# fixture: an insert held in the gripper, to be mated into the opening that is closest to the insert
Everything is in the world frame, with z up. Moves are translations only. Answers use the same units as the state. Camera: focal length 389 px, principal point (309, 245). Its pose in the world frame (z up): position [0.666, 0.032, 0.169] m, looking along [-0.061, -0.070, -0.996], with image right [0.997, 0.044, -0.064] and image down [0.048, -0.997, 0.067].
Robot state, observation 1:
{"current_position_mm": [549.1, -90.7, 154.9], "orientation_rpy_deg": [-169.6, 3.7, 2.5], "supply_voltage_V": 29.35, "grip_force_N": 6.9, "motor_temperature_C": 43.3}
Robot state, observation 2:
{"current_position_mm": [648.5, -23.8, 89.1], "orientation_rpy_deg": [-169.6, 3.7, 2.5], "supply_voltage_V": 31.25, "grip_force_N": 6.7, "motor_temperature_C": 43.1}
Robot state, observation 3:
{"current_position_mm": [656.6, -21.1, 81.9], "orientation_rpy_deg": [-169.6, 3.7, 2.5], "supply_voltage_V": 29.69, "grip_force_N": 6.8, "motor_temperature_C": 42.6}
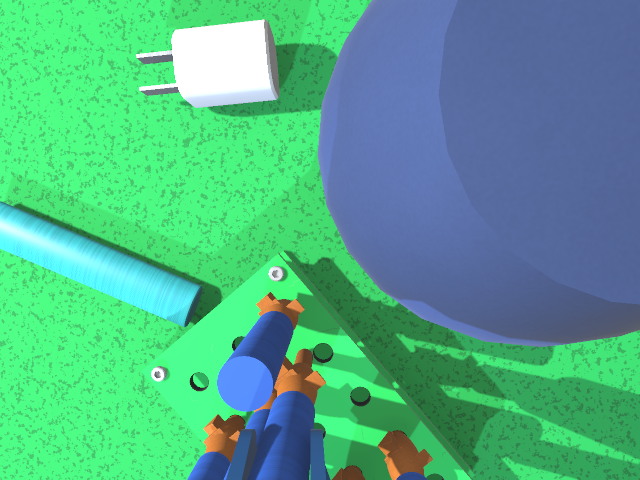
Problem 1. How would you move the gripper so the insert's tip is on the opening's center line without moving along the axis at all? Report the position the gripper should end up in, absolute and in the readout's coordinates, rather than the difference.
[663.6, -20.2, 81.9]
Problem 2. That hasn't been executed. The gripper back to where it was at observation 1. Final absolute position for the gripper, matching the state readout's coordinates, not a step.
[549.1, -90.7, 154.9]
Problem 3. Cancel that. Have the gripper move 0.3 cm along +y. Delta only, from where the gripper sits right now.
[0.0, 3.0, 0.0]
